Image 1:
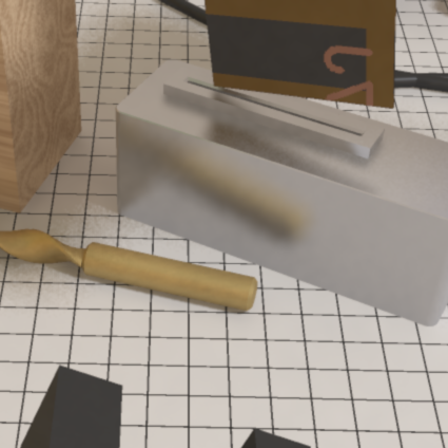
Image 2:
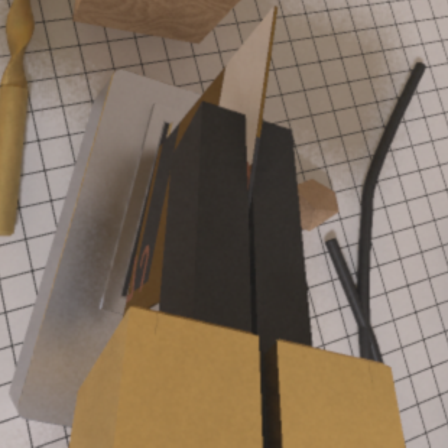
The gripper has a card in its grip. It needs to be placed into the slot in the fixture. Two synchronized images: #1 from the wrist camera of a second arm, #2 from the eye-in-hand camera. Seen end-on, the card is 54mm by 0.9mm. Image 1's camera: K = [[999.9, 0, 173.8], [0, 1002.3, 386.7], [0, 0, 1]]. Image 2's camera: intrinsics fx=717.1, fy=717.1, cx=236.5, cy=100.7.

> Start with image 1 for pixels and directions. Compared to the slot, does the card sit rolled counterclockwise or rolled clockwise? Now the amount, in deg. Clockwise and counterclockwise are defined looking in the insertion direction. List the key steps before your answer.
Across its tip, its midline runs from (218, 86) to (388, 108)
Matched to the slot, that would run from (218, 86) to (388, 108)
So it's rolled about 0°
=> 0°

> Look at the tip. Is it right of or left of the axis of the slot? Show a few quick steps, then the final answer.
Tip at (300, 96), slot at (271, 105)
Gap along the axis ≈ 5.8 mm
Pushed straight in, it lands at (297, 115)
Its miss has a component of 27.1 px right
Scale that way ≈ 3.53 px/mm
Offset = 27.1 / 3.53 = 7.7 mm
=> Right

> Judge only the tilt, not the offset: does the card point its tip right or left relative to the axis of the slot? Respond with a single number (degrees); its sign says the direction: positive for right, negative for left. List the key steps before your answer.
Tip at (300, 96)
20 mm back along its center line: (296, 26)
If it were straight, that would be at (309, 29)
The difference has a component of 12.5 px left
At about 3.79 px/mm, that's 12.5 / 3.79 = 3.3 mm
Its back end leans asin(3.3 / 20) = 9° that way, so its tip points right
=> 9

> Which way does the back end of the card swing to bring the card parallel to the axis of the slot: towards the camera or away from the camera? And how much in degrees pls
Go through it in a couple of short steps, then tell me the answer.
Tip at (300, 96)
20 mm back along its center line: (296, 26)
If it were straight, that would be at (309, 29)
The difference has a component of 2.1 px away from the camera
At about 1.83 px/mm, that's 2.1 / 1.83 = 1.1 mm
Its back end leans asin(1.1 / 20) = 3° that way, so its tip points towards the camera
=> Towards, 3°

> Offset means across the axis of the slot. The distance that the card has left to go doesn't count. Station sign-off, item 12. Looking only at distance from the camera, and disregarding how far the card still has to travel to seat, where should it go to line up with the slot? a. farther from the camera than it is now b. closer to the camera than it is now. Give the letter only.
a

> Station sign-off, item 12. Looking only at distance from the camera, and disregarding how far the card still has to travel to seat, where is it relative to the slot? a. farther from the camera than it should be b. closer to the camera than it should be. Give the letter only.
b
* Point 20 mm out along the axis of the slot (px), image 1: (278, 40)
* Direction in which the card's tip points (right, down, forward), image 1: [0.13, 0.73, 0.67]
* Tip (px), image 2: (142, 230)
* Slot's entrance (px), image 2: (147, 205)
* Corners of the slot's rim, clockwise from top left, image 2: (165, 123), (170, 125), (127, 294), (122, 293)
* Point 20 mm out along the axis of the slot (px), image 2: (164, 197)
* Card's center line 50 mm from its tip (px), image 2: (199, 176)
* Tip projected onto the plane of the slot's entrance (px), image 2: (138, 232)
